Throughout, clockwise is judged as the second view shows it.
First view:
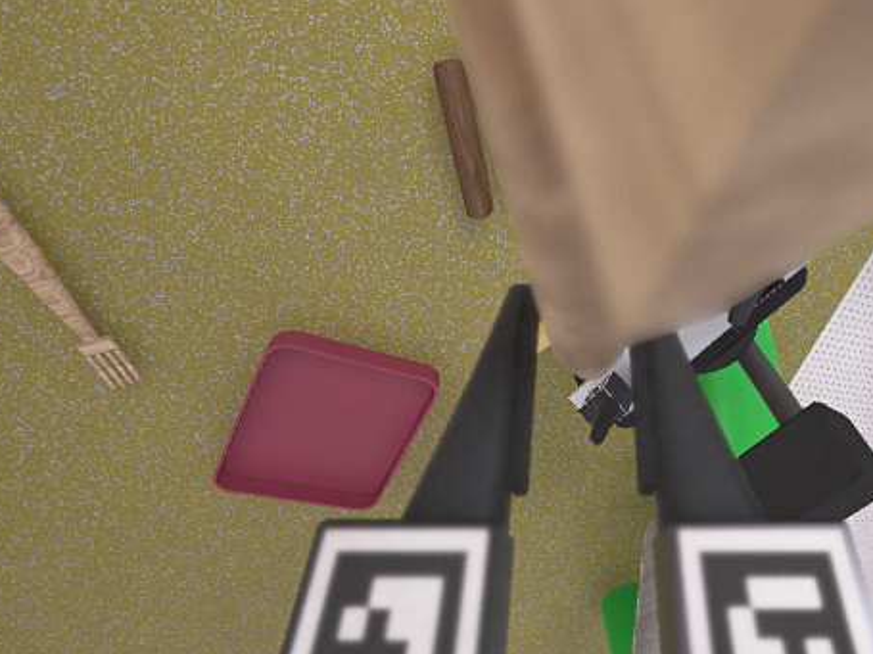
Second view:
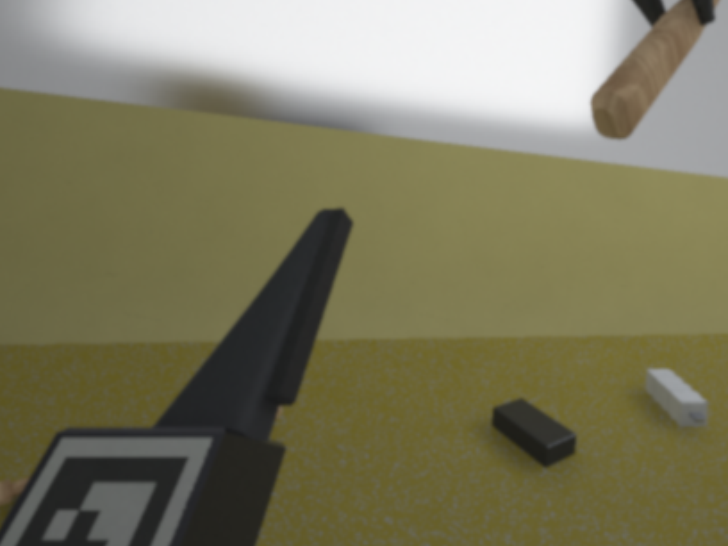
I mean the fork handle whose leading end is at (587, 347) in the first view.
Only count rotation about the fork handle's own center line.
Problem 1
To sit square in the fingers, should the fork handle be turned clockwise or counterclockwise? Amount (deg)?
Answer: 17° counterclockwise
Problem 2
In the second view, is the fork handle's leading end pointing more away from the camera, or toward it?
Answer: toward
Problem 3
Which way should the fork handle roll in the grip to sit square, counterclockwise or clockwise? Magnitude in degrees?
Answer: 17° counterclockwise
